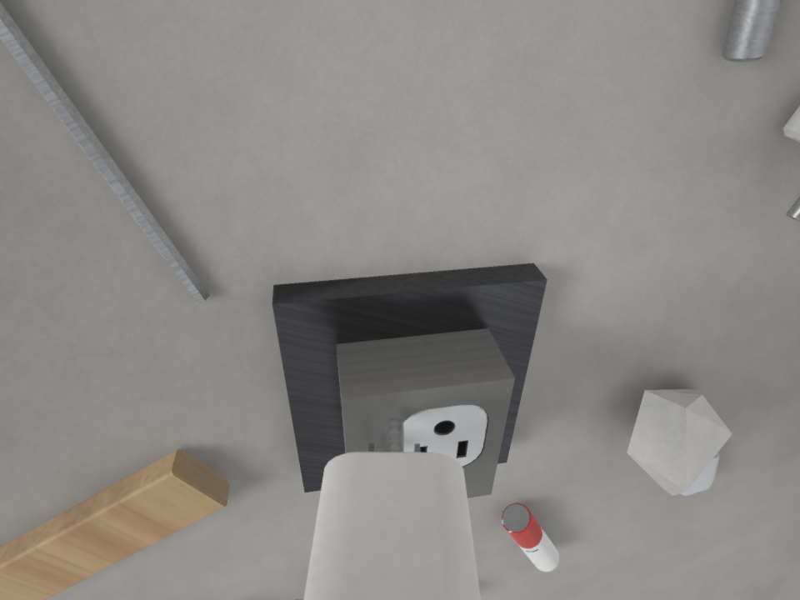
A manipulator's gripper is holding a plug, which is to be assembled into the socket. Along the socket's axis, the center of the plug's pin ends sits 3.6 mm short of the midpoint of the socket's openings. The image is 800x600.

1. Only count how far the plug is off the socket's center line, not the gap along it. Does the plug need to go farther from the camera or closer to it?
Farther from the camera, by 12 mm.
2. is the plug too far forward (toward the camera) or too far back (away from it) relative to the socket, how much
too far forward, 12 mm
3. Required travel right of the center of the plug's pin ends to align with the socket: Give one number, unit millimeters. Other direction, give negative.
13
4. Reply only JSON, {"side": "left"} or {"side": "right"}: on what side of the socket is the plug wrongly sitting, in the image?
{"side": "left"}
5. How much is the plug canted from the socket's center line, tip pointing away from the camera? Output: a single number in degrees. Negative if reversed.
3.8
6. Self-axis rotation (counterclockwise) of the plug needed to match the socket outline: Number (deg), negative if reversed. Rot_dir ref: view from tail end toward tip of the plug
0.3
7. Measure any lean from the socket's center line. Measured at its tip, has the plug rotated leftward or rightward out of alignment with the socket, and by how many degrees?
Rightward, 9.6°
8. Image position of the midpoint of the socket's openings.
(443, 441)
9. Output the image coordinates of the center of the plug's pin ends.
(394, 437)
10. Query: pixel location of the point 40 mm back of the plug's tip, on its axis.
(392, 590)
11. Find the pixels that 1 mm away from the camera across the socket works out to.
2.1
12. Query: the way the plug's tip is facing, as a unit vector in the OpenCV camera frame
[0.00, -0.55, 0.84]
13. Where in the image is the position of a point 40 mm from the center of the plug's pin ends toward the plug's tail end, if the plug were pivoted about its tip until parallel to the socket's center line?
(426, 590)
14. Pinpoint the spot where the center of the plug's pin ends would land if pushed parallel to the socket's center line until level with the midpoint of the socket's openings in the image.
(392, 427)
